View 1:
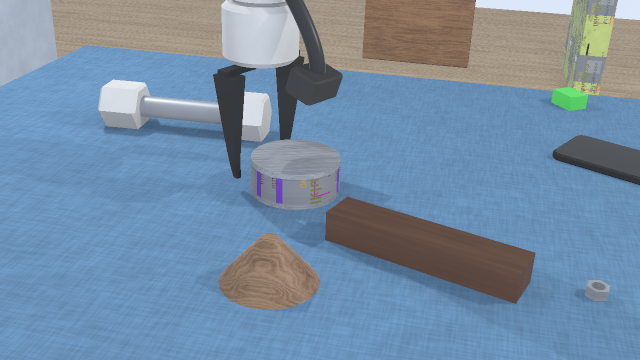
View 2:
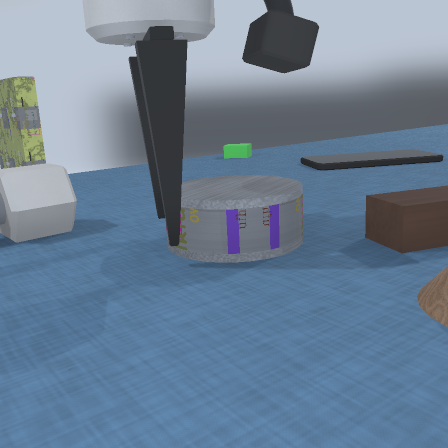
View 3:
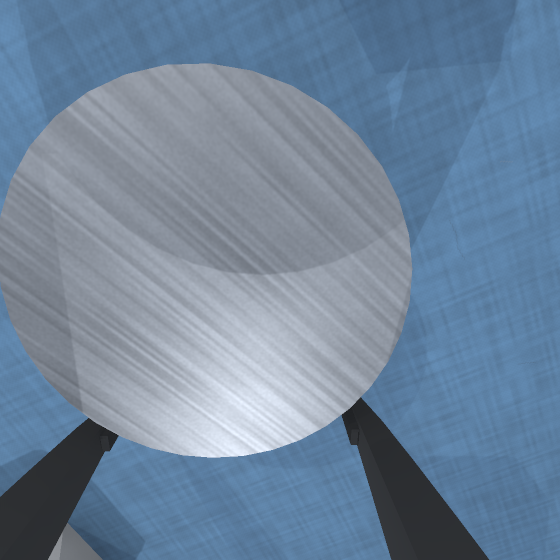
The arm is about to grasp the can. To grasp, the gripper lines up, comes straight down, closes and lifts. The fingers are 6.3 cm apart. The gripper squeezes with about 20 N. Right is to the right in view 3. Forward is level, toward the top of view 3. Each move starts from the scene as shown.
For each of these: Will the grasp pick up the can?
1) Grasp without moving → No.
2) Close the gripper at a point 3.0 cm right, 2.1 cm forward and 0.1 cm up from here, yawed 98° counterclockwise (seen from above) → No.
